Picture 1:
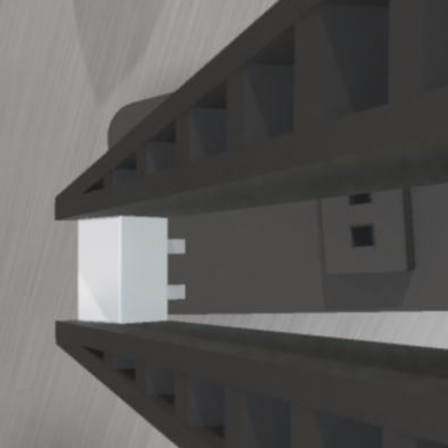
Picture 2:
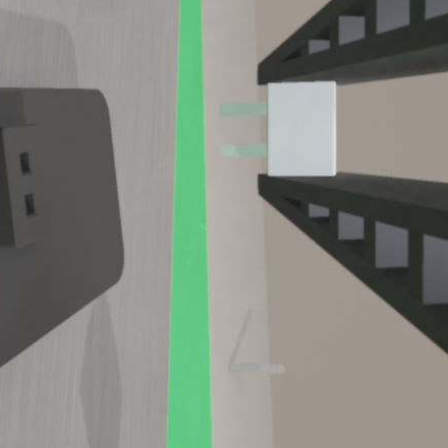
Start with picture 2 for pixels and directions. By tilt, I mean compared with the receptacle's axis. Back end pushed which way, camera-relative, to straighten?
Toward the camera.
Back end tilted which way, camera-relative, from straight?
Away from the camera.
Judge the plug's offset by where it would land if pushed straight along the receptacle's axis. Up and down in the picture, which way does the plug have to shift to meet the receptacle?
Down
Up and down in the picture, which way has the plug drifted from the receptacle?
Up
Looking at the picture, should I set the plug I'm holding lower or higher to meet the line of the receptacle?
lower
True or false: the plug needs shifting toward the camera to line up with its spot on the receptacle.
True
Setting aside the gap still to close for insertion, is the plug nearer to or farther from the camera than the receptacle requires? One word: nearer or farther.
farther
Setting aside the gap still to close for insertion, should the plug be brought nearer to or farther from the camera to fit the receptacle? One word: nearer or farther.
nearer
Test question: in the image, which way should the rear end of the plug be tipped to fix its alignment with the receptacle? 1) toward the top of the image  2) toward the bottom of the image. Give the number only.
1
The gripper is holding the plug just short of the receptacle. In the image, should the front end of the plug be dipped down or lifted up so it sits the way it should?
down
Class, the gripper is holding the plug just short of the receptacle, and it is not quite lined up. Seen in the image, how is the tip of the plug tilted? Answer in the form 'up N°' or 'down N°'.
up 5°
